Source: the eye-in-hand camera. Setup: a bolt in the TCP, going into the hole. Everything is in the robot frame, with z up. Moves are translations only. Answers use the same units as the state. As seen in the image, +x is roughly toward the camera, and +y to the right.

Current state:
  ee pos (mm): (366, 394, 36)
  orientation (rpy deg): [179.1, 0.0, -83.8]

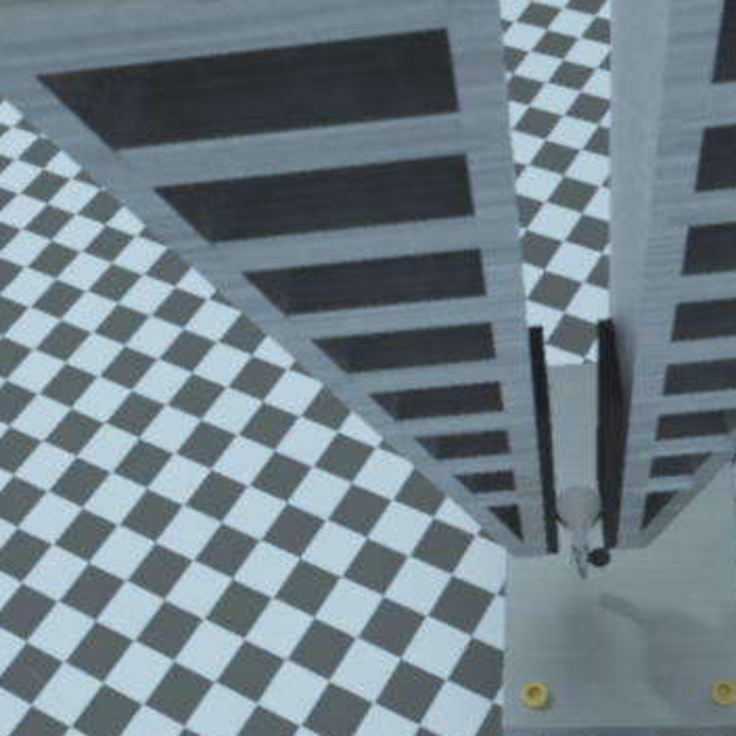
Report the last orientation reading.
[179.1, 0.0, -83.8]
